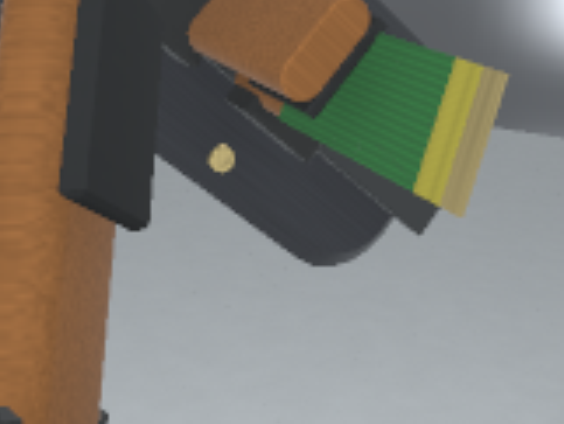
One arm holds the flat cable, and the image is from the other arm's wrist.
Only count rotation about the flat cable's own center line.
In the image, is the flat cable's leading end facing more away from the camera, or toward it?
Toward
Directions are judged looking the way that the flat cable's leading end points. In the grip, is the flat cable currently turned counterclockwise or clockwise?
Clockwise
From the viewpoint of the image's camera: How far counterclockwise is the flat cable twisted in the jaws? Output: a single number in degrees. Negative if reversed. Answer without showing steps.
23
